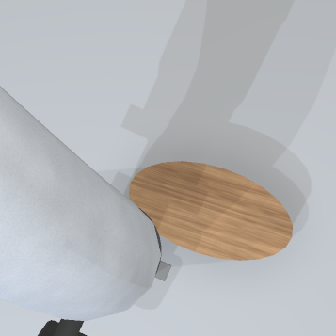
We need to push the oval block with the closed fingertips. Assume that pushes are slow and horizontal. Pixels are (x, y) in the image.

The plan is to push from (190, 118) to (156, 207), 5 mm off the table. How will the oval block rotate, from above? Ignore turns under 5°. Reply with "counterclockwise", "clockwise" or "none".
counterclockwise
